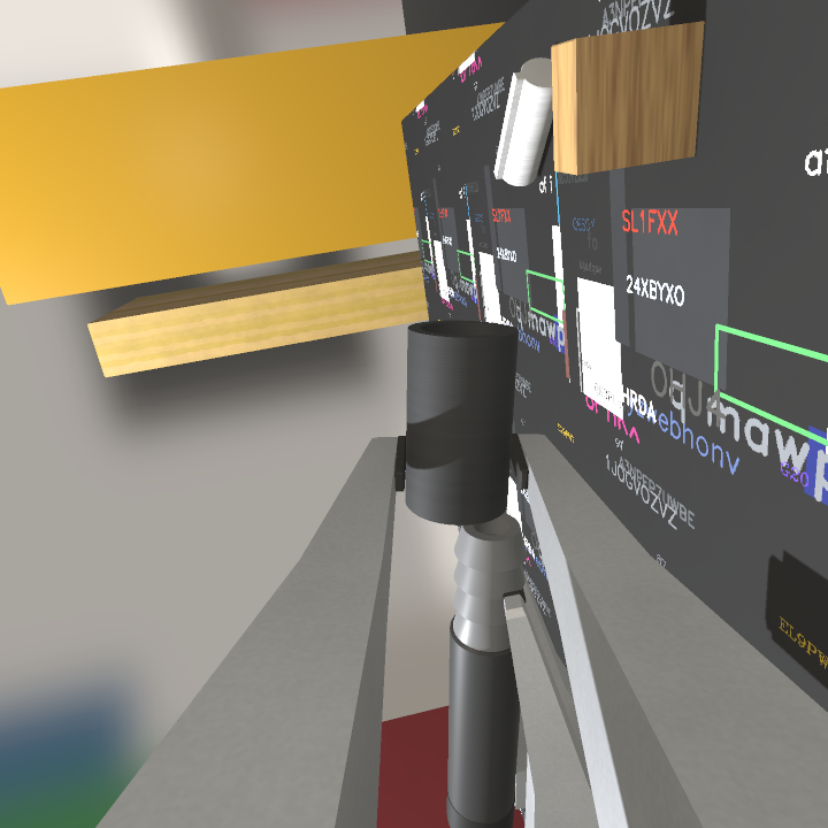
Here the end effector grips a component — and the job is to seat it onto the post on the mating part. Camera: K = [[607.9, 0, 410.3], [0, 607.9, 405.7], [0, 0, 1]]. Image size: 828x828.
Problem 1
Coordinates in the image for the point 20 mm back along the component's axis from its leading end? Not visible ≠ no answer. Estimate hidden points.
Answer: (459, 416)

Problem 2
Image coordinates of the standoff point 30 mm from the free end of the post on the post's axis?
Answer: (495, 404)

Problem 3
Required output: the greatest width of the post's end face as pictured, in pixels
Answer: 58

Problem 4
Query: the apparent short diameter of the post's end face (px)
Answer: 30

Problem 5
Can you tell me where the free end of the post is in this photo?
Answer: (491, 525)

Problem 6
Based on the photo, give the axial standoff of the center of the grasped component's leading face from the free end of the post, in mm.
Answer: 8.2

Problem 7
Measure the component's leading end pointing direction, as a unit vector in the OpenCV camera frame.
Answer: [-0.02, 0.96, 0.28]

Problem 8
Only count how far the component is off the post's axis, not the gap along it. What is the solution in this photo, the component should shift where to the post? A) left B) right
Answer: B

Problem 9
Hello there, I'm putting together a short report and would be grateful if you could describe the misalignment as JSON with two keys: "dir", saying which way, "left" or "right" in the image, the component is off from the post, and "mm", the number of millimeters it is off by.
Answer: {"dir": "left", "mm": 8.1}

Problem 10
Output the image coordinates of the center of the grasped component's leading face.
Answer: (455, 502)

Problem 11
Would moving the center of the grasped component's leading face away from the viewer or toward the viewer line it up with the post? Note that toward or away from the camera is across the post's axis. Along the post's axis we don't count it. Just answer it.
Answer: away

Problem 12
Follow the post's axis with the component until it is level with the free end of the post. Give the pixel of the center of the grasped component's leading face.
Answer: (455, 534)

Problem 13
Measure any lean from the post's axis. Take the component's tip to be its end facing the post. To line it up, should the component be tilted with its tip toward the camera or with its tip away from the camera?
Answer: Tilt it 4.6° with its tip away from the camera.

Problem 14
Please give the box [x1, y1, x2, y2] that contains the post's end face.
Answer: [462, 510, 520, 541]

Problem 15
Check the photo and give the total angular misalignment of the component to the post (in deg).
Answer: 4.8
